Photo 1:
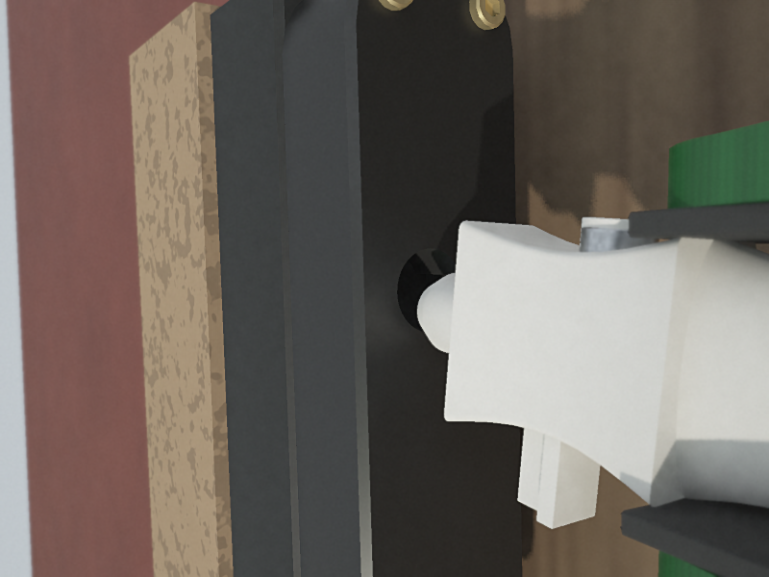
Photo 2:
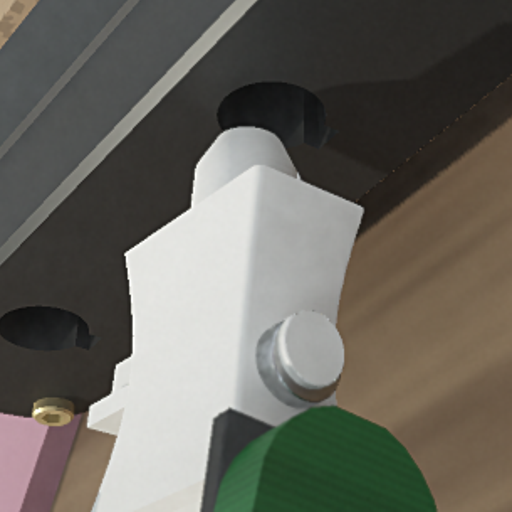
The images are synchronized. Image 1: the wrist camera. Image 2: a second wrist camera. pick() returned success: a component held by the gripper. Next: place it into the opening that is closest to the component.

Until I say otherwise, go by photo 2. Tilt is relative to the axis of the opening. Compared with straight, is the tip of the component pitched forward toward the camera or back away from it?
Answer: The tip is pitched forward toward the camera.

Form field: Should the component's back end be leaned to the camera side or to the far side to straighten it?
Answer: The back end should be leaned 5° to the camera side.

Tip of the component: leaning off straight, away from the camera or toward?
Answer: Toward

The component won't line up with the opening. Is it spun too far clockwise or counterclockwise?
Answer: It's spun 3° too far clockwise.

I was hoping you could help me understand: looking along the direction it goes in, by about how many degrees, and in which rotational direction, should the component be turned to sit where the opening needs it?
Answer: 3° counterclockwise

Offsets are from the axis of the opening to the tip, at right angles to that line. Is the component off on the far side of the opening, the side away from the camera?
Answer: Yes

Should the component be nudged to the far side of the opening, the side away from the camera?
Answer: No

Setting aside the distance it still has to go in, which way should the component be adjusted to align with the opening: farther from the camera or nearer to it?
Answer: Nearer

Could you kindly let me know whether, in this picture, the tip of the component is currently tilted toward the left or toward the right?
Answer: The tip is tilted toward the right.

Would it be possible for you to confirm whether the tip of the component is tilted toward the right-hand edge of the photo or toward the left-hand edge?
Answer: It is tilted toward the right-hand edge.

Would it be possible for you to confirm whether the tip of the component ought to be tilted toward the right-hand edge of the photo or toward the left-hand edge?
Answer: It ought to be tilted toward the left-hand edge.

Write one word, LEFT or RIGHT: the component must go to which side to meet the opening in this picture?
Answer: RIGHT

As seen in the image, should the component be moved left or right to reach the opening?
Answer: Right
